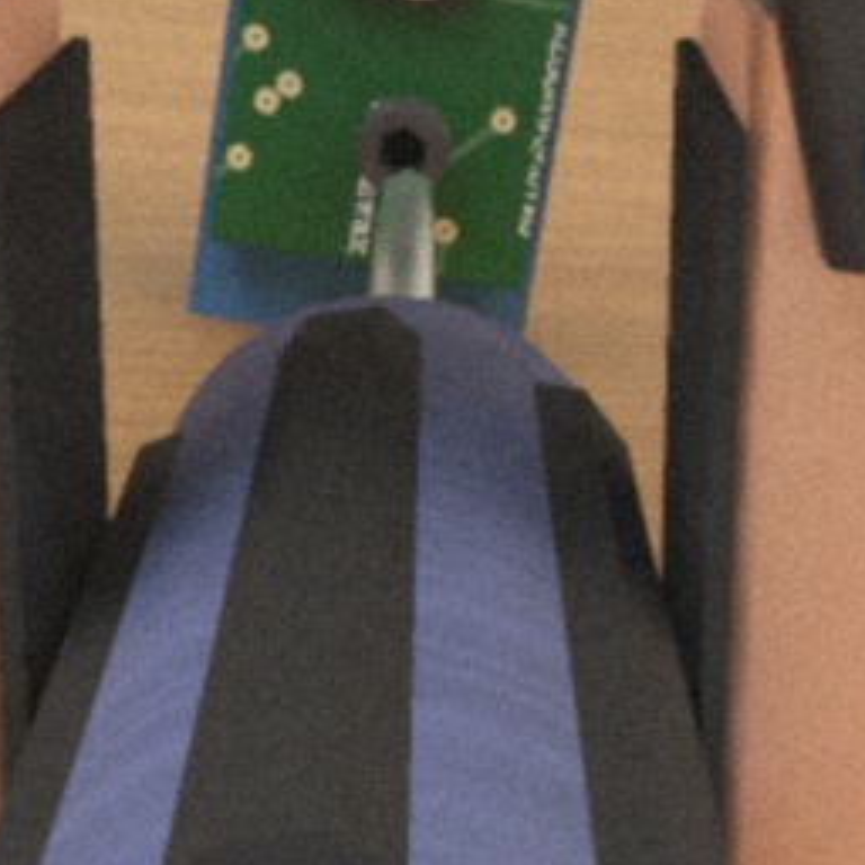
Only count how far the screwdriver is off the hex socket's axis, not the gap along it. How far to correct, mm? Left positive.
0.8 mm

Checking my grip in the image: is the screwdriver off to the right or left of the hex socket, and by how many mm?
Right, 0.8 mm

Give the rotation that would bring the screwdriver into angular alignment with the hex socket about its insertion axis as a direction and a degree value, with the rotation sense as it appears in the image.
clockwise 9 deg

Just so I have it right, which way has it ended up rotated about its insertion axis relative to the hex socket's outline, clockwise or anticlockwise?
Anticlockwise

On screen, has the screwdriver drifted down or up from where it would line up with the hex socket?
Up
